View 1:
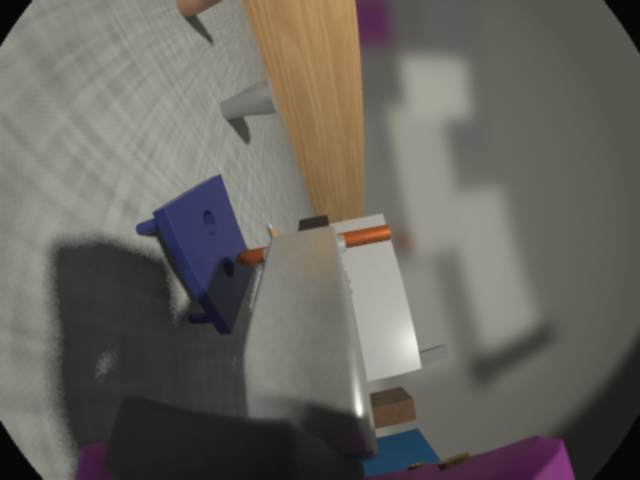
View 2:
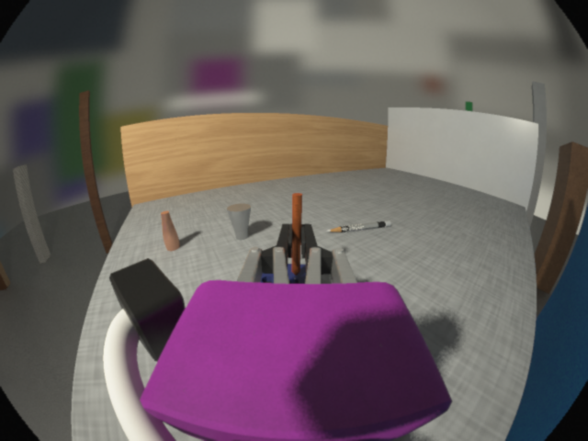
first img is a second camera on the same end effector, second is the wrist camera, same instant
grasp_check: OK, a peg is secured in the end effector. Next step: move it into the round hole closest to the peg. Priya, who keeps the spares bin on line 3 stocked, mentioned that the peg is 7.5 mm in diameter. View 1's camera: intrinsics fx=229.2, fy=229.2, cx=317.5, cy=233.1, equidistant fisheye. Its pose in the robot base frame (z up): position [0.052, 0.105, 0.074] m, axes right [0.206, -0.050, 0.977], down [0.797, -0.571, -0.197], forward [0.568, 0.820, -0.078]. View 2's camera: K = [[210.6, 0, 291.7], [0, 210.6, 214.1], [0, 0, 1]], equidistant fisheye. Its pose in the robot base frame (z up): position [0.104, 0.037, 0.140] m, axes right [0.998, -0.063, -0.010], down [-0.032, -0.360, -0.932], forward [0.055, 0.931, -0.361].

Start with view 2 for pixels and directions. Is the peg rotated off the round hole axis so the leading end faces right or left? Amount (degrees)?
Left, 1.0°
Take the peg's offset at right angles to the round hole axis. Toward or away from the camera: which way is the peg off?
Away from the camera
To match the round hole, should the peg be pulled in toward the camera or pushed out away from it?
Pulled in
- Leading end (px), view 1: (237, 259)
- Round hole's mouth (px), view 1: (228, 266)
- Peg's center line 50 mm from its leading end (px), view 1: (337, 241)
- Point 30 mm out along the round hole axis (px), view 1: (289, 255)
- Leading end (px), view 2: (295, 275)
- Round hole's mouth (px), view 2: (293, 281)
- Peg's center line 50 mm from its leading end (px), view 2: (296, 223)
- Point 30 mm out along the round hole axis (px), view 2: (293, 252)
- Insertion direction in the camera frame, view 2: [0.01, 0.93, 0.36]
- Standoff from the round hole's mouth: 1.5 mm
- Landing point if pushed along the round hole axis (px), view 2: (295, 276)
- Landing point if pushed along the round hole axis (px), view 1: (234, 259)
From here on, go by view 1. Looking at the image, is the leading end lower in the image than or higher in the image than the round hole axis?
Higher
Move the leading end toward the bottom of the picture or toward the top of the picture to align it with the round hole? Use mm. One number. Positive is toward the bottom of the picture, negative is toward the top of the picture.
2.6
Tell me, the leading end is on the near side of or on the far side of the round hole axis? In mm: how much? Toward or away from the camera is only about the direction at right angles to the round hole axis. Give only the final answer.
Far side, 7.4 mm
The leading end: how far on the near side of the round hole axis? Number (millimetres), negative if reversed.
-7.4
